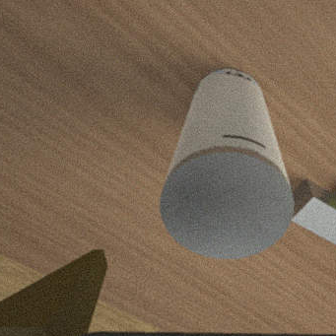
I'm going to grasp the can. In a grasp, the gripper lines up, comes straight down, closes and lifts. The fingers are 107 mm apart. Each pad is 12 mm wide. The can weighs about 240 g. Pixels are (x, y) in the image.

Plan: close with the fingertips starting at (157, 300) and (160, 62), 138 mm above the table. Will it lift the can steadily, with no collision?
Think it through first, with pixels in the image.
Way in: clear.
Between the pads: nothing. They close 4 mm short of it.
Answer: No.
